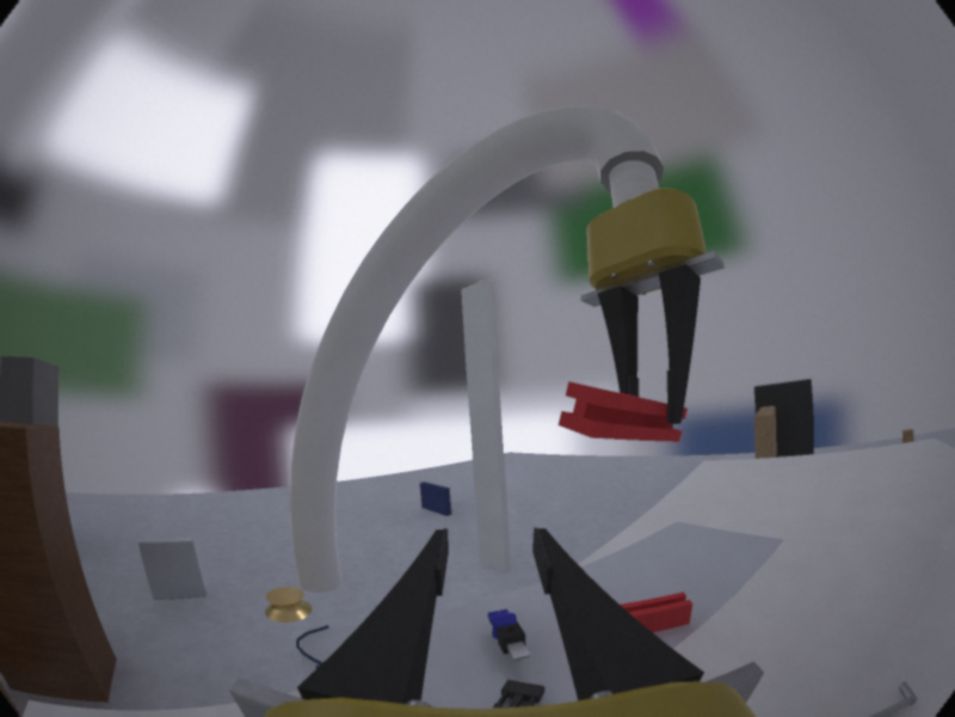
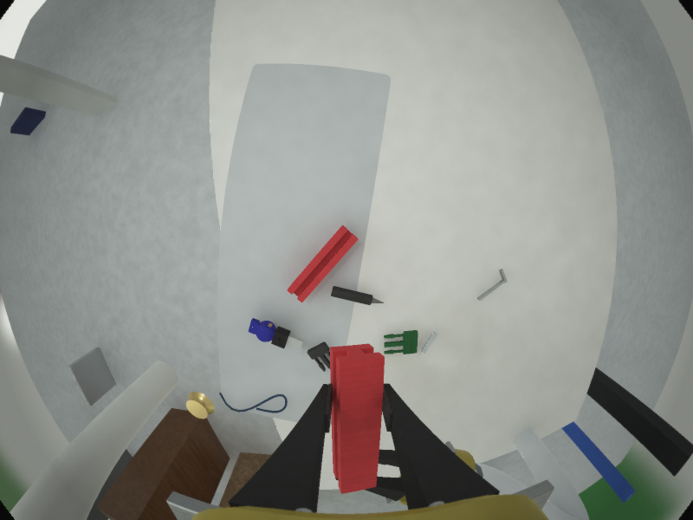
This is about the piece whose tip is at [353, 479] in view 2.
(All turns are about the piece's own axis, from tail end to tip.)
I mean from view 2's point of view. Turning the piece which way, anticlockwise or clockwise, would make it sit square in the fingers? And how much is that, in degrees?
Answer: clockwise, 15°
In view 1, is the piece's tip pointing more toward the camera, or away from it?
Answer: toward
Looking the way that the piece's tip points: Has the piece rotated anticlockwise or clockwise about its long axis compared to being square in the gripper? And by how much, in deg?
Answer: anticlockwise, 15°
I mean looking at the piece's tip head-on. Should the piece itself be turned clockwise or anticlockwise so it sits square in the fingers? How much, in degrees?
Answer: anticlockwise, 15°
